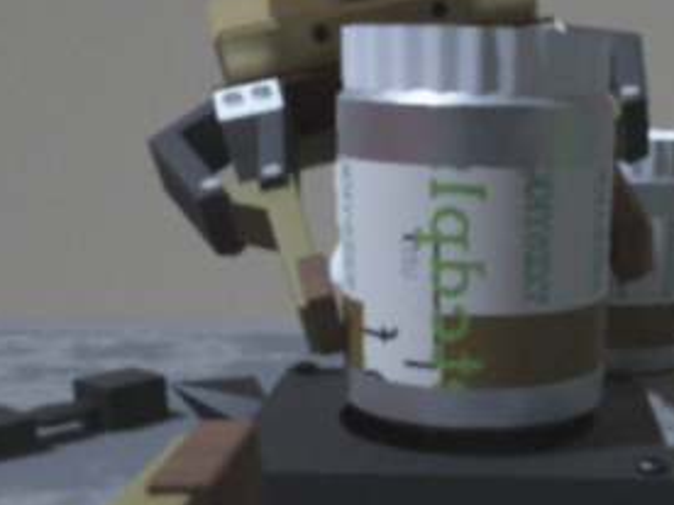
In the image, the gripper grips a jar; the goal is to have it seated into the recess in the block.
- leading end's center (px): (473, 397)
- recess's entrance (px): (468, 414)
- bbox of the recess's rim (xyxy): [338, 381, 595, 455]
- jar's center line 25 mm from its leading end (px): (475, 292)
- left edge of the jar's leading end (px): (354, 396)
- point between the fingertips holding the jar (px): (482, 289)
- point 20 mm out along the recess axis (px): (468, 332)
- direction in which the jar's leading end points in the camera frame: [-0.02, 0.94, 0.33]
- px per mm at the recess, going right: 4.2
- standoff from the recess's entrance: 5.2 mm
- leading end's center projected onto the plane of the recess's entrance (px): (473, 418)

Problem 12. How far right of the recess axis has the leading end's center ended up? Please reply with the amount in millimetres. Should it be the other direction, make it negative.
1.4

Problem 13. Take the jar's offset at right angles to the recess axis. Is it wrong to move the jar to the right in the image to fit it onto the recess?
Yes

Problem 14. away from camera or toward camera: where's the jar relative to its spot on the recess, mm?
toward camera, 3.5 mm
